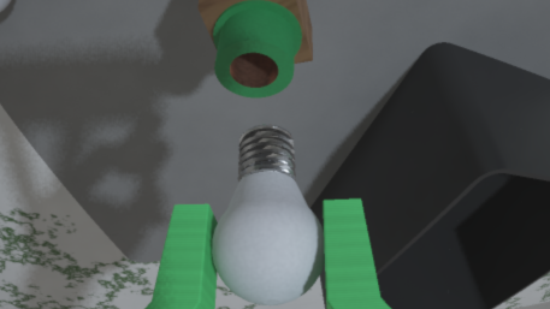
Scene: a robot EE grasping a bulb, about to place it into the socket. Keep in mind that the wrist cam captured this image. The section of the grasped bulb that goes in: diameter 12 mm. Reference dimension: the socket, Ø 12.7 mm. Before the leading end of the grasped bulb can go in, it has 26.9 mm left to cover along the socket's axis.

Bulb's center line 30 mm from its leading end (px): [270, 271]
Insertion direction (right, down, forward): [-0.05, -0.80, 0.60]
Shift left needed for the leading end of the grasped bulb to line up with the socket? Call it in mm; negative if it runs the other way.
4.0
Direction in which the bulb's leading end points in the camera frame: [-0.10, -0.81, 0.58]
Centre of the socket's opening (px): [254, 70]
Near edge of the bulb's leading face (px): [267, 123]
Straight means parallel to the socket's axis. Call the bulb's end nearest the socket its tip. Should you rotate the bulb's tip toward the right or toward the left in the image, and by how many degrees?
Toward the right, 3°
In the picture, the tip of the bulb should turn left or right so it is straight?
right
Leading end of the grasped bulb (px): [266, 140]
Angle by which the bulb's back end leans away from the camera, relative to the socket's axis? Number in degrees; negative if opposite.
1
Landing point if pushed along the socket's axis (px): [271, 56]
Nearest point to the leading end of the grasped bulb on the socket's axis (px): [247, 154]
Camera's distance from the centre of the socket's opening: 12.8 cm
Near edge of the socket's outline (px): [255, 52]
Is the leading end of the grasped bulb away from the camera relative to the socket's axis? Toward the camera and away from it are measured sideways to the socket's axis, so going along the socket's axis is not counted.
No
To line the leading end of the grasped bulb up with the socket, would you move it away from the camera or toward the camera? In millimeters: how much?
Away, 5.6 mm
